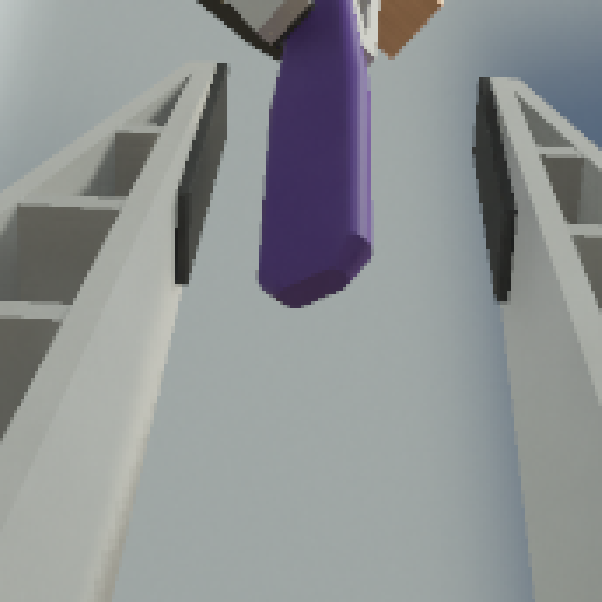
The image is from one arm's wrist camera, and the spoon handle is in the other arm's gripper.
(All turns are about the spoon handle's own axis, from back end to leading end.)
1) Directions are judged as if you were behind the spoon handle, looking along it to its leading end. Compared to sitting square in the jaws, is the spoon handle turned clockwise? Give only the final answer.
no
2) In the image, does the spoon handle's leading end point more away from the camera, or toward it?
toward
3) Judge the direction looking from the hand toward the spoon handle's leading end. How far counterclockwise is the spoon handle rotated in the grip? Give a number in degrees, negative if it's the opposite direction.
15
